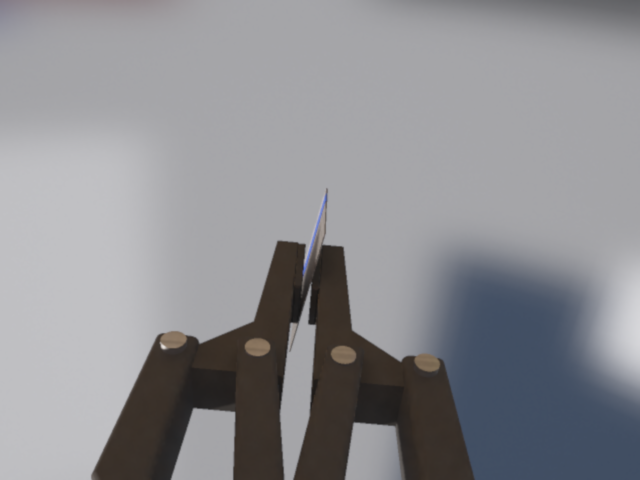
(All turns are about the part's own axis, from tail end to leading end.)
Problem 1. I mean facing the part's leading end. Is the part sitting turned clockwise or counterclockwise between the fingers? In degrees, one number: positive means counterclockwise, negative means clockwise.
10
